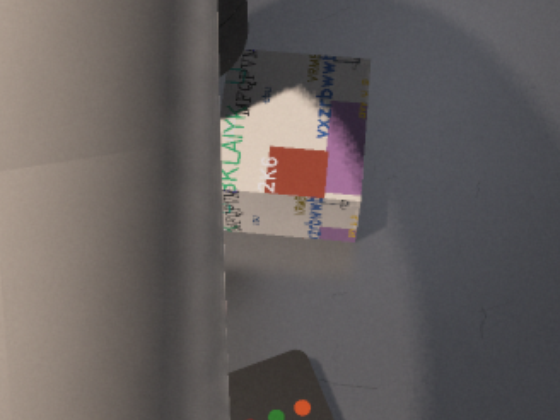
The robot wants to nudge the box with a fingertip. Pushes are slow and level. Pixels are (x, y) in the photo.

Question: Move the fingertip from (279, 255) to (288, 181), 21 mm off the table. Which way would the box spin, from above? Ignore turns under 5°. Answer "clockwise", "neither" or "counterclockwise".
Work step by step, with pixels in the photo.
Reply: In the photo, it goes mostly up.
The center of mass is at (292, 144).
The push's line passes through the center of mass.
Pushing up, through the center of mass, slides it with almost no turn.
Answer: neither
